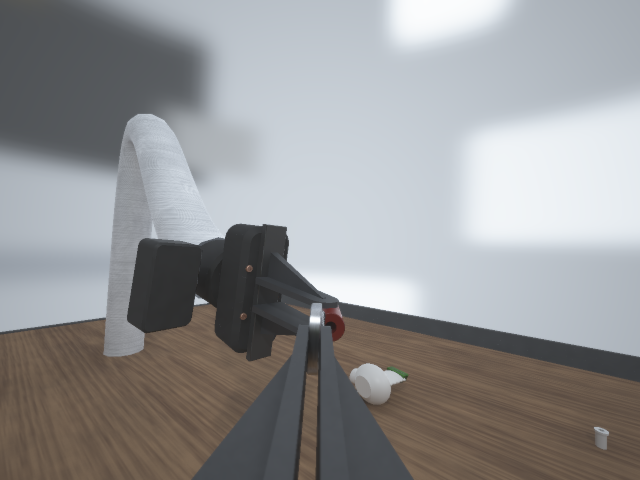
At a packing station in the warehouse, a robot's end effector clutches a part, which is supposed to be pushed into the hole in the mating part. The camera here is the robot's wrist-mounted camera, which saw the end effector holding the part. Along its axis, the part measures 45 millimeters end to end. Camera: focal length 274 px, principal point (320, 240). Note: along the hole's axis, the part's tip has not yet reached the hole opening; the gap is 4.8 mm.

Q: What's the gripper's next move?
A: Tilt the part's tail end 3° right, pivoting on its tip. Move the part 5.7 mm right and 7.3 mm toward the bottom of the picture. Then guide it straight in.
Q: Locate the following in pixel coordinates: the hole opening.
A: (330, 327)
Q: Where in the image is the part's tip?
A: (319, 315)
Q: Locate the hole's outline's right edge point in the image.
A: (336, 327)
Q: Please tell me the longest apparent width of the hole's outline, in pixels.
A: 12 px
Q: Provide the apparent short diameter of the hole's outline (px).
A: 12 px
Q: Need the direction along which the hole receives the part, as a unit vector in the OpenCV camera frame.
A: [0.00, 0.04, 1.00]
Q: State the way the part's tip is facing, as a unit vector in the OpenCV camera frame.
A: [0.05, 0.05, 1.00]
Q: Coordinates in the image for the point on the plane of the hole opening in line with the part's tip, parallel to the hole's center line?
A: (319, 313)
